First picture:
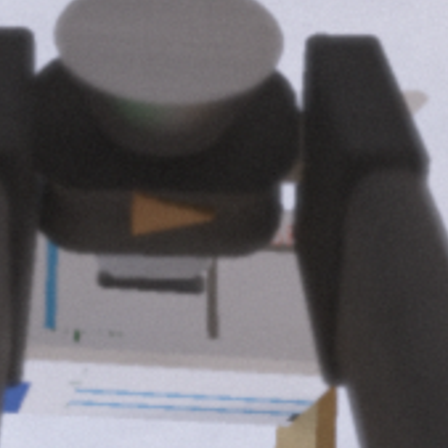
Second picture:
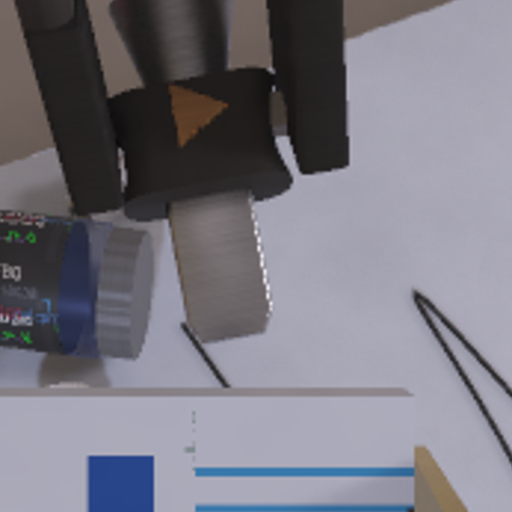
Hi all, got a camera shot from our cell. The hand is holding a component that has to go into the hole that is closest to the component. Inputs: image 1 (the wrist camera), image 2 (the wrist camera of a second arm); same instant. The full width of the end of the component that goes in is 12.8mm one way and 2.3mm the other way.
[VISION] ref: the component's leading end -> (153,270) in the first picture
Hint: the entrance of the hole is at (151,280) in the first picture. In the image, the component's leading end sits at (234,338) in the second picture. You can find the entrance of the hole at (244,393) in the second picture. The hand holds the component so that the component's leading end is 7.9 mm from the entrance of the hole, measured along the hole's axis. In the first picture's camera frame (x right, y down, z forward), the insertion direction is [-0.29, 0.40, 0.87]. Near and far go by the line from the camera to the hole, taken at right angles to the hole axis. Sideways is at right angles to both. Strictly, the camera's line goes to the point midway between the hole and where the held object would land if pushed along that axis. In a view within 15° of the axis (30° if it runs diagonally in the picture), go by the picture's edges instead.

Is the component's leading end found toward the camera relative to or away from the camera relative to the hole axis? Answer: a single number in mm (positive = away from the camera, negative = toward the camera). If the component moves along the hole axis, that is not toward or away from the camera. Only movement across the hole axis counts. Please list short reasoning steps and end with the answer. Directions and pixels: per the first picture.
The first picture: tip at (153,270), hole at (151,280)
The second picture: tip at (234,338), hole at (244,393)
Let g be the gap along the axis, d the offset away from the first picture's camera, and s the offset to the right in the first picture
s ≈ -0.4 mm
In the first picture it looks 1.1 mm out along the axis: 0.41 g + 0.91 d = 1.1
In the second picture it looks 8.0 mm out along the axis: 1.0 g - 0.09 d + 0.05 s = 8.0
Solving: g = 7.8 mm, d = -2.3 mm
Answer: -2.3
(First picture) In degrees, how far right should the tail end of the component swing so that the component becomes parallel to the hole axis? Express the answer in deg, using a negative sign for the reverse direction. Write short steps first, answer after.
Tip at (153,270)
50 mm back along its center line: (169,43)
If it were straight, that would be at (277,55)
The difference has a component of 98.7 px left
At about 11.94 px/mm, that's 98.7 / 11.94 = 8.3 mm
Its tail end leans asin(8.3 / 50) = 10° that way, so its tip points right
Answer: 10
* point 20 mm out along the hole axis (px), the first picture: (190,213)
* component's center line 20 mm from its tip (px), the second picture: (209,204)
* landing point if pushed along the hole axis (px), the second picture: (234,392)
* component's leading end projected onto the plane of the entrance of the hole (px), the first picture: (139,295)
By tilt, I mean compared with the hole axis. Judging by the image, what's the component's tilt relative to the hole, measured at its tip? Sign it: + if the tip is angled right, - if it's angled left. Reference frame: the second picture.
11°
